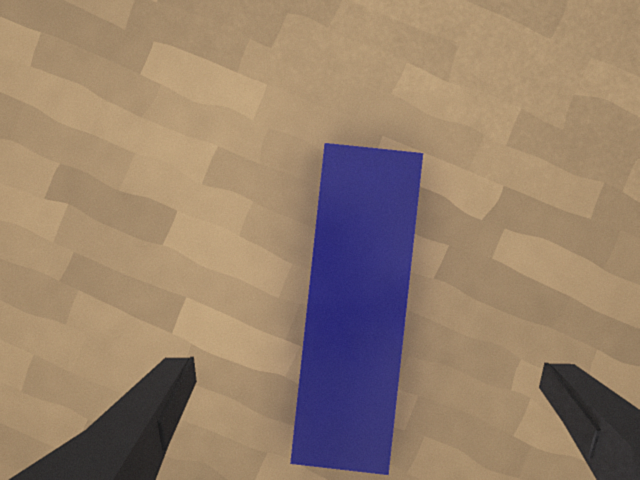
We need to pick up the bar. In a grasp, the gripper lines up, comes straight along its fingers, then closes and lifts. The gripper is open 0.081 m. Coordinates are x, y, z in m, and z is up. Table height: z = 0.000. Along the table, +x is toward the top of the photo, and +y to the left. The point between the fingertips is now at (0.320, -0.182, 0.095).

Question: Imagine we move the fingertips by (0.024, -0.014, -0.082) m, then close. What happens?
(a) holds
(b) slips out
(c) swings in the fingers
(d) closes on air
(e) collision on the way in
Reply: a
